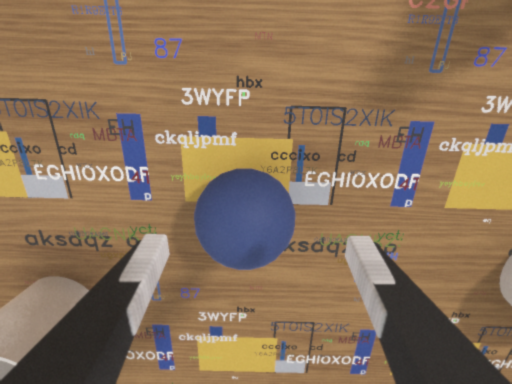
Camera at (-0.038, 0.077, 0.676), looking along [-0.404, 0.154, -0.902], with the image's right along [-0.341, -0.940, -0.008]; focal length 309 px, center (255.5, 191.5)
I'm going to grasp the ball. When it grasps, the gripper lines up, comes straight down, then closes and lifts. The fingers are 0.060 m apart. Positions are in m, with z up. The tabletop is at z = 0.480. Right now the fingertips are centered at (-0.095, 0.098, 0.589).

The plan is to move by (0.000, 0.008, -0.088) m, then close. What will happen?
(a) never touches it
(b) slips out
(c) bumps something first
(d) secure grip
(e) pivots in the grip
b

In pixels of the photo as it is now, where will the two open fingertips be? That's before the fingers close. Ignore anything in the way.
(194, 162) and (295, 163)
